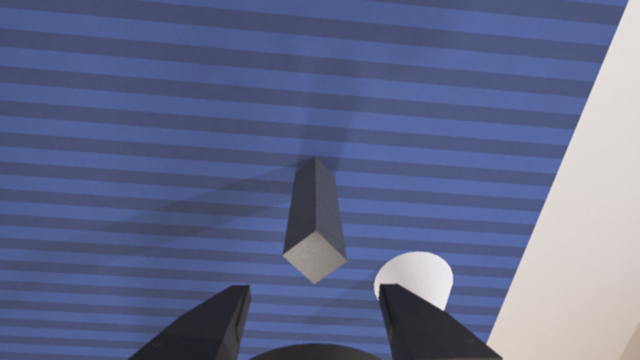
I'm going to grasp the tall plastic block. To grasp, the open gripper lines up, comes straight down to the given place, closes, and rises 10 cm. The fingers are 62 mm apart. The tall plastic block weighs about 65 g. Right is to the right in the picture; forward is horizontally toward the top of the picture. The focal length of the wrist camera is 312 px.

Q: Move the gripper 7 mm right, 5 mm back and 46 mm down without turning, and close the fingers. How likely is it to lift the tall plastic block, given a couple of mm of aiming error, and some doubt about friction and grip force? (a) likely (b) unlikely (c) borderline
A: c

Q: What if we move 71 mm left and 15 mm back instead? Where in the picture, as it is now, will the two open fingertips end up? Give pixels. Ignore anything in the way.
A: [110, 317] and [234, 315]

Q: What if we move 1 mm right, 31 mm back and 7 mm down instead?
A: [260, 326] and [374, 325]
